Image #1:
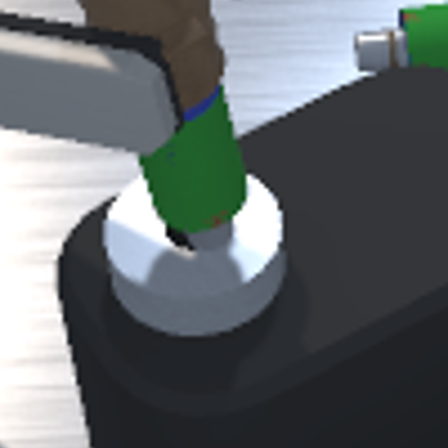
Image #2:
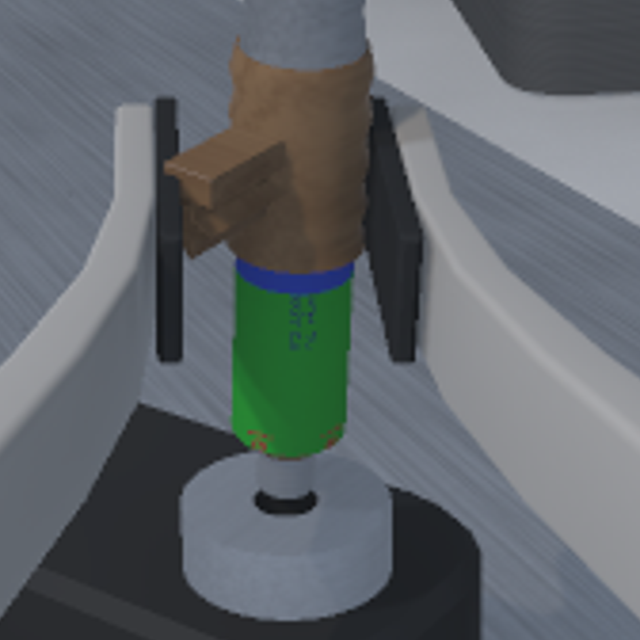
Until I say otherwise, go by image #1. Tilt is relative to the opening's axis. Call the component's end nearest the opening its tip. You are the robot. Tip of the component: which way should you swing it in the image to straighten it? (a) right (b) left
b
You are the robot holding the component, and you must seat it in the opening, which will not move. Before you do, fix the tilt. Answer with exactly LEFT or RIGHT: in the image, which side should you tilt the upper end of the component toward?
RIGHT
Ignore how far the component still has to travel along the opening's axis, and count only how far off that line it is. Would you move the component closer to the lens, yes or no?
No
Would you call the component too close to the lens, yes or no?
Yes
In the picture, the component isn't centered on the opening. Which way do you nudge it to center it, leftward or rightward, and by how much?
Leftward, 2 mm
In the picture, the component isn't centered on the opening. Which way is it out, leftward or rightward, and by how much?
Rightward, 2 mm
